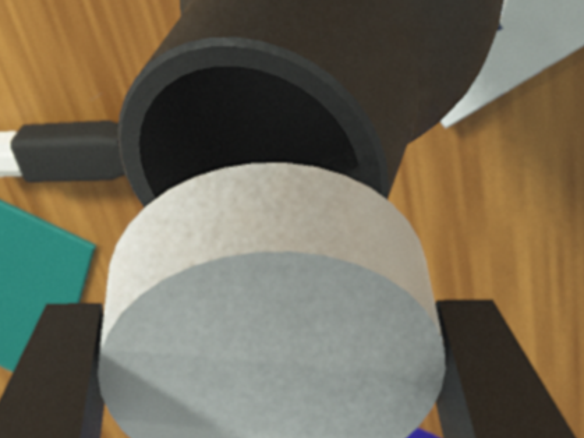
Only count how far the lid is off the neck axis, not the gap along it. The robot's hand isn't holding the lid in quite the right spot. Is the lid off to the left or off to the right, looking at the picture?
It's off to the right.
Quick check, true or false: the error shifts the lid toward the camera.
False
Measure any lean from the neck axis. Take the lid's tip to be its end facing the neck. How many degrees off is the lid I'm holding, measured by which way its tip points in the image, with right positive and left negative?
-18°
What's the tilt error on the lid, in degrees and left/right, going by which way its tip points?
18° left
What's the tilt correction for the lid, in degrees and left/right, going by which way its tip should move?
18° right
